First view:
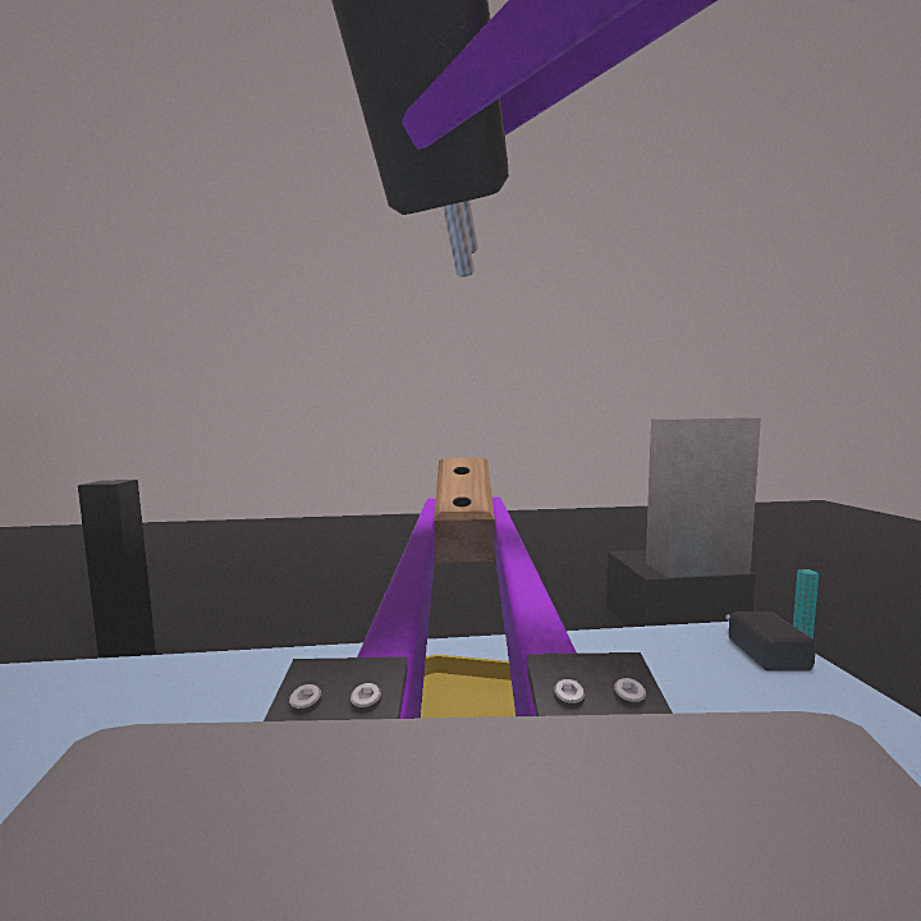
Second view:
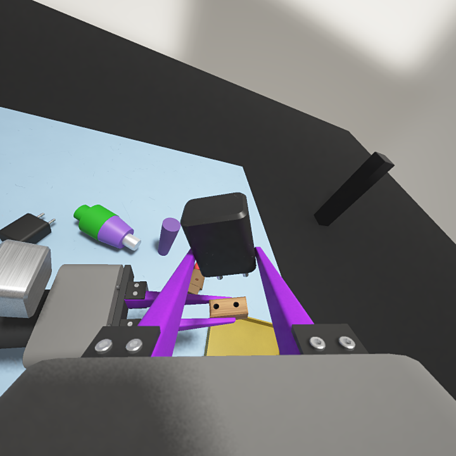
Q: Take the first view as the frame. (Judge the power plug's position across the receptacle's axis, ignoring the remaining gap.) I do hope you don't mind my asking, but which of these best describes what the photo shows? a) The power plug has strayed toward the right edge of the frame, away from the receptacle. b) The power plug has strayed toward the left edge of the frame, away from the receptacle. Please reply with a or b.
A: a
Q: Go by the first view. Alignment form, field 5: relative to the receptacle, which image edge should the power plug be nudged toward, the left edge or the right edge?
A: Left edge
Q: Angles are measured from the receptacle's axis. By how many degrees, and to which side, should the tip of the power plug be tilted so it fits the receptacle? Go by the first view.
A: 11° to the left
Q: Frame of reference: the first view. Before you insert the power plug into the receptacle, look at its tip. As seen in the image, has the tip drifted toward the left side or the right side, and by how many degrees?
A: The right side, 11 degrees
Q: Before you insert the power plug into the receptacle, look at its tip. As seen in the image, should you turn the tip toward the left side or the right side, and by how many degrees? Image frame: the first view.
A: The left side, 11 degrees
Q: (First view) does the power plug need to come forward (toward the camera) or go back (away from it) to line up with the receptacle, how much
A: forward, 4 mm
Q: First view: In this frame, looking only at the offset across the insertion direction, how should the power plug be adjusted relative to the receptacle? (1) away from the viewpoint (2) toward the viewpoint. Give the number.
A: 2
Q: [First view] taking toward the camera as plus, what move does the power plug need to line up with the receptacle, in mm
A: +4 mm
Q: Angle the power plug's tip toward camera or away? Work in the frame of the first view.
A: toward
